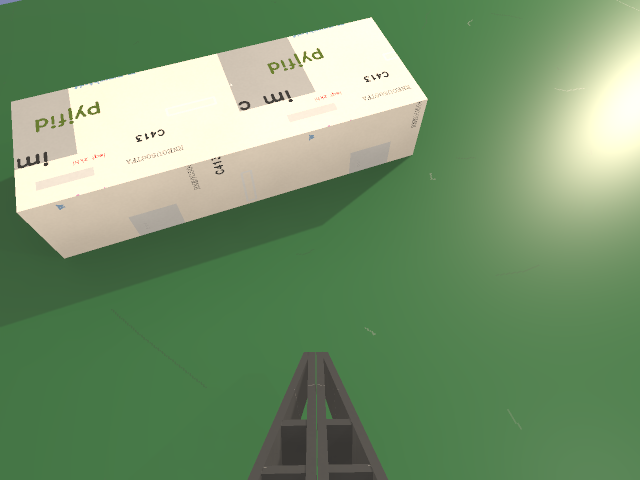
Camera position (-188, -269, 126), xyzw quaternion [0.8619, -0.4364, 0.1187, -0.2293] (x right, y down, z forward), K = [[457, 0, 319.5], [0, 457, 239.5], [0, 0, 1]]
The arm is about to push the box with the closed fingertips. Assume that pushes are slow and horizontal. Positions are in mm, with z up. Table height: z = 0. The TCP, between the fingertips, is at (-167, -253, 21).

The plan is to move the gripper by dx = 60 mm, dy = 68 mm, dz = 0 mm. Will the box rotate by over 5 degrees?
Yes.

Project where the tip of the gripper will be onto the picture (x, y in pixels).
(257, 94)

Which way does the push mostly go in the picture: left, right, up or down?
up
